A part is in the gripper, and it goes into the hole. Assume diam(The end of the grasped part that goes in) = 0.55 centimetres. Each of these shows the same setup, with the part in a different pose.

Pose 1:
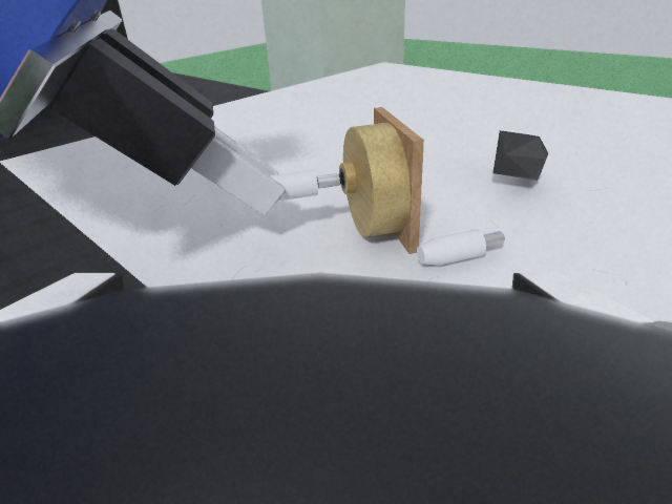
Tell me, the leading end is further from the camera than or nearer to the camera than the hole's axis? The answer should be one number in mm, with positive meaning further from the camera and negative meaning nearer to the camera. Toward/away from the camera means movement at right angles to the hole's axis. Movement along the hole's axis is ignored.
0.0
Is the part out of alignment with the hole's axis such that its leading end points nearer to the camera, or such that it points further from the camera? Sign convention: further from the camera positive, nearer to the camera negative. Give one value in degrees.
0
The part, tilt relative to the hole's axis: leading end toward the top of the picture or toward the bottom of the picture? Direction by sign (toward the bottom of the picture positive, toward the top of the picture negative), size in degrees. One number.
0
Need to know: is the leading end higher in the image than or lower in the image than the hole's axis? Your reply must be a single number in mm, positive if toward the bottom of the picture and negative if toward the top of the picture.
0.0
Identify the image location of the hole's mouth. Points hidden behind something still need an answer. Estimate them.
[342, 178]
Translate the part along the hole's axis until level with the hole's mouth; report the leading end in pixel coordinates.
[342, 178]

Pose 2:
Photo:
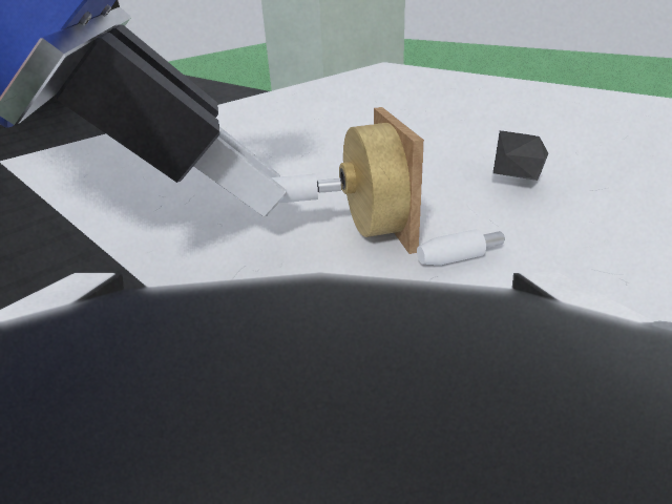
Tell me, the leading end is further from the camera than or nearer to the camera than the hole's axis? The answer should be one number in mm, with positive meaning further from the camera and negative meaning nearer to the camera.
-2.6
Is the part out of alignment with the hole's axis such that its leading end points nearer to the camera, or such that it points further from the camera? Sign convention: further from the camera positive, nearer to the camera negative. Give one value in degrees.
-6
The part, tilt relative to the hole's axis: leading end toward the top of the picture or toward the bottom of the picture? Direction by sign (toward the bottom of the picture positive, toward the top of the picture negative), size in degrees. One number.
3
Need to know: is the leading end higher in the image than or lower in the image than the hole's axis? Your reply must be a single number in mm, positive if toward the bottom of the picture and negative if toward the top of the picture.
2.4
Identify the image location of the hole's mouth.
[342, 178]
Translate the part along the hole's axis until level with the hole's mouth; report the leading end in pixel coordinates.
[344, 184]

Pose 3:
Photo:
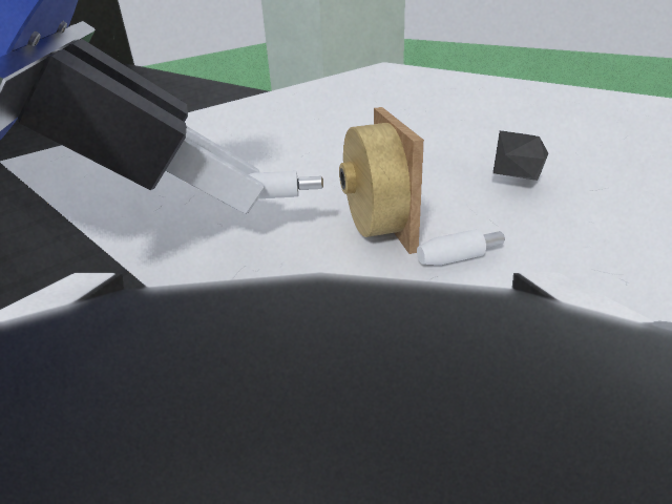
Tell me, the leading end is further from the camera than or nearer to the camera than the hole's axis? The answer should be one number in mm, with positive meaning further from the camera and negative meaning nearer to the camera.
-3.2
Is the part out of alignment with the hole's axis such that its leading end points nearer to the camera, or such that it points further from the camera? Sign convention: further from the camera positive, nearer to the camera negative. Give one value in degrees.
-10
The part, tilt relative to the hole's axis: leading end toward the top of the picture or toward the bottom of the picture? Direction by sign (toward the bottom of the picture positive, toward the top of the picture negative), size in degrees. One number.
5
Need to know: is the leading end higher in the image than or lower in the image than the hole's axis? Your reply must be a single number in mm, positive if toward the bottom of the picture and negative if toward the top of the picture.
0.4
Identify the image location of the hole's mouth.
[342, 178]
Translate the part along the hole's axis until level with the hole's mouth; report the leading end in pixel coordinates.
[344, 179]

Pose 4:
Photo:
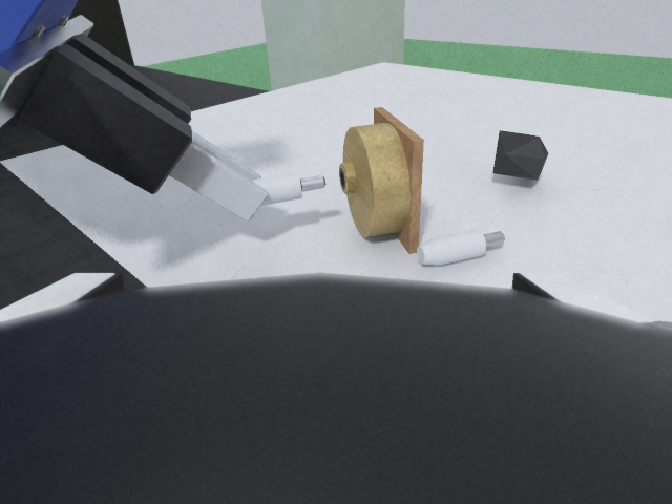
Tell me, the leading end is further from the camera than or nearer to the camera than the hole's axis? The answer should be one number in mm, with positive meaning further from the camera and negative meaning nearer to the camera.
-3.5
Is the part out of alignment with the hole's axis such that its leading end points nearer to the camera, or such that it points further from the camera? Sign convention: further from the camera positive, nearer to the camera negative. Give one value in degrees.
1
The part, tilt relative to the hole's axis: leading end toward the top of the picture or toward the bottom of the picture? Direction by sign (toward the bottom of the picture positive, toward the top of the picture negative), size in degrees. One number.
-2
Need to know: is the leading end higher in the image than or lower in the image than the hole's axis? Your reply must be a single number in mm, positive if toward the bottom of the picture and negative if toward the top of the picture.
0.0
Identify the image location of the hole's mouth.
[342, 178]
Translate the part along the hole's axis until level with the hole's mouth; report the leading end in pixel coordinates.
[344, 178]

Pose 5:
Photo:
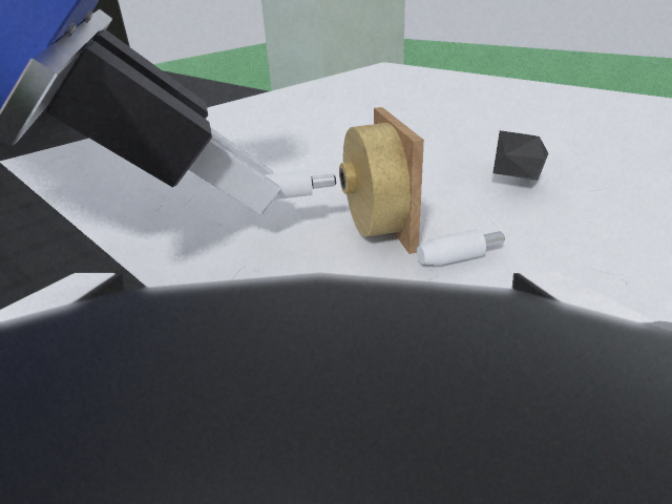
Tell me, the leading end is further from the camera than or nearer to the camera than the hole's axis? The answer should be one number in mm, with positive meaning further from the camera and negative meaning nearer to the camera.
1.3
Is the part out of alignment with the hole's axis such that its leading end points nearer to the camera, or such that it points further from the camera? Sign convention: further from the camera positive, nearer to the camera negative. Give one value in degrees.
-3
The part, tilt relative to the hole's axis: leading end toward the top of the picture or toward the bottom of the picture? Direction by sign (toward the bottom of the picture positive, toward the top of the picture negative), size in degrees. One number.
1
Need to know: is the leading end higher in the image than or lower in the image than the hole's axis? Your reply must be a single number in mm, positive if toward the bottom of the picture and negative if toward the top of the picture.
0.0
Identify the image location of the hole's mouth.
[342, 178]
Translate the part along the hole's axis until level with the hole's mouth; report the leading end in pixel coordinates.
[342, 178]

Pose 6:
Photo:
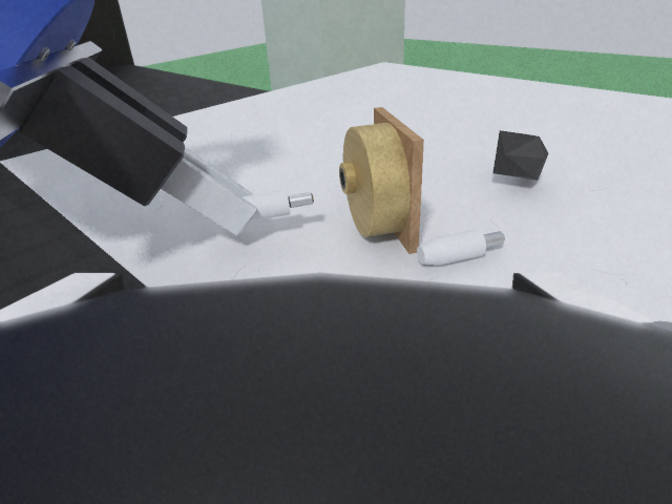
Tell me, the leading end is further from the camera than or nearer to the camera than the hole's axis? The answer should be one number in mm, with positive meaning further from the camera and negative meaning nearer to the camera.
3.2
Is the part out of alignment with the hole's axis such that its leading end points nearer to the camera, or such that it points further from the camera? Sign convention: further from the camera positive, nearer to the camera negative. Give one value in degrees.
-3
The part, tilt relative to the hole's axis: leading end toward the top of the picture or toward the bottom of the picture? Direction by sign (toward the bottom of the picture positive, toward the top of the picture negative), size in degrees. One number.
-1
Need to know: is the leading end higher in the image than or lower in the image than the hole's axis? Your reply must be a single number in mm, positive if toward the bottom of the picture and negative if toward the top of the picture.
6.4
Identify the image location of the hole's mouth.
[342, 178]
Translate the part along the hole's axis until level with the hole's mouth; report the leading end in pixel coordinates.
[343, 193]

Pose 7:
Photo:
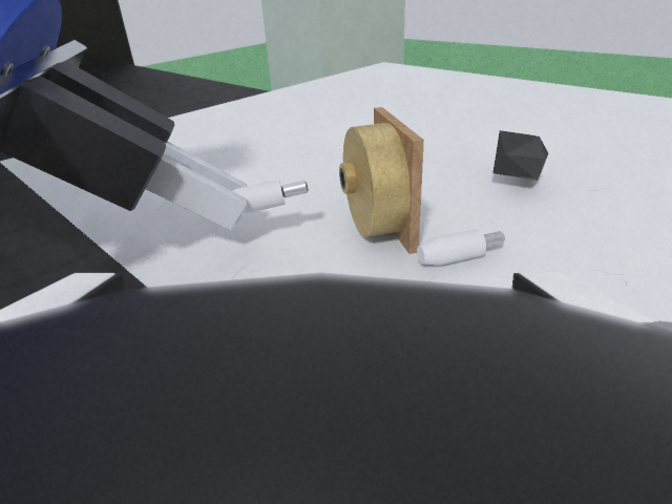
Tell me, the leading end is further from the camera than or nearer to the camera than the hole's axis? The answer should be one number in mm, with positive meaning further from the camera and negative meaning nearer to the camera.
-2.1
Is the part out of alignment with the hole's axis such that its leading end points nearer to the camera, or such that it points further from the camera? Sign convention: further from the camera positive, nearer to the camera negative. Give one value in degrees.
-6
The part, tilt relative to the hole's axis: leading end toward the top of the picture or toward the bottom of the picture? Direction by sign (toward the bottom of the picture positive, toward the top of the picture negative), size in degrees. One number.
-5
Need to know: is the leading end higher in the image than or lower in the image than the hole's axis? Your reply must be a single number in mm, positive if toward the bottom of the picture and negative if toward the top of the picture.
1.0
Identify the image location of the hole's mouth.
[342, 178]
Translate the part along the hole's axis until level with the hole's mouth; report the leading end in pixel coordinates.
[343, 181]
